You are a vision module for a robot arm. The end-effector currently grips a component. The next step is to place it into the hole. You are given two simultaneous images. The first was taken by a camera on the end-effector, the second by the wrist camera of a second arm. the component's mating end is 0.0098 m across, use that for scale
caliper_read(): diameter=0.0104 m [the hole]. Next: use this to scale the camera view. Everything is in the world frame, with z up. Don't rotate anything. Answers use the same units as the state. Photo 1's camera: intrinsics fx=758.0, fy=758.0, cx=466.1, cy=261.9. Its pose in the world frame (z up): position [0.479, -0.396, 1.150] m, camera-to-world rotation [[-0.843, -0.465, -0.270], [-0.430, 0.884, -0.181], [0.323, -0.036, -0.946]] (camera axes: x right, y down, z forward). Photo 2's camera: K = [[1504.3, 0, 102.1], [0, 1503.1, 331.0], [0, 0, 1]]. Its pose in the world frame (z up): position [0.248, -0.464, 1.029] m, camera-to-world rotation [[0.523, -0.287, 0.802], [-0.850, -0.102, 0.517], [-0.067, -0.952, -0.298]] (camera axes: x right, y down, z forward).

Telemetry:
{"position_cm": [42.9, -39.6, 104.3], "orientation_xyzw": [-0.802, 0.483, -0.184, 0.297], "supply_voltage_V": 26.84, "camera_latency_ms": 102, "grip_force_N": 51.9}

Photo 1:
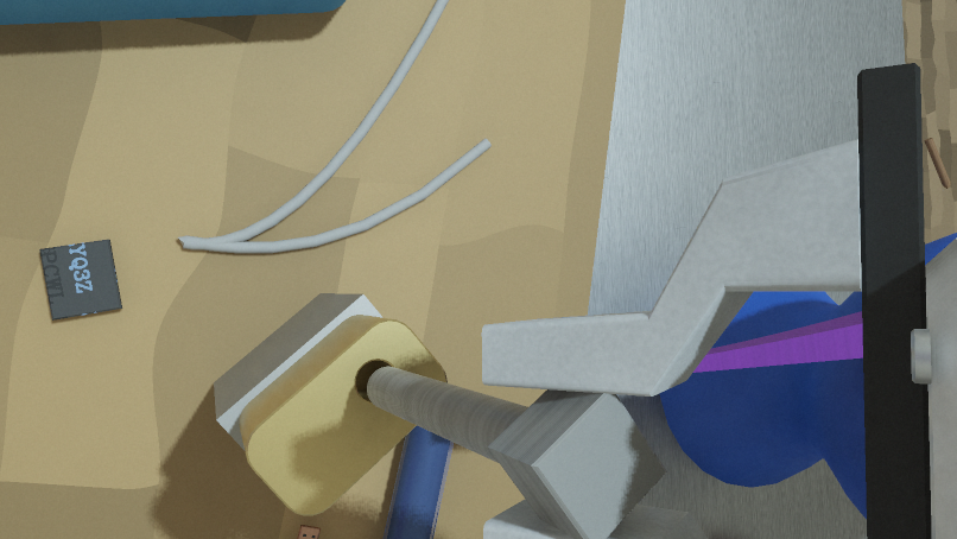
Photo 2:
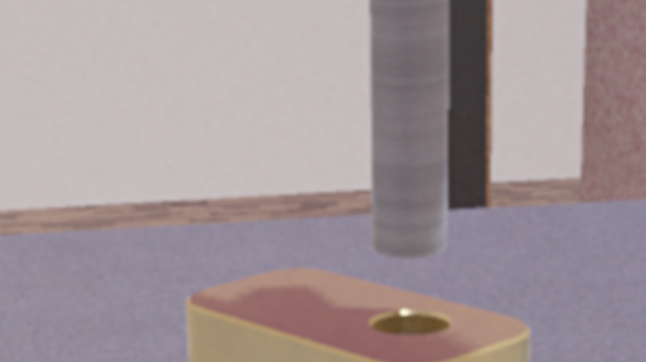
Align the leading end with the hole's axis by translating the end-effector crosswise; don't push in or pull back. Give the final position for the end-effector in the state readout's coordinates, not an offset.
[42.9, -39.6, 104.3]

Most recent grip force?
51.9 N

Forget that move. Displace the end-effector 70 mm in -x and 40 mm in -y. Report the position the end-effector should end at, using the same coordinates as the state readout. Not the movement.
[35.9, -43.6, 104.3]
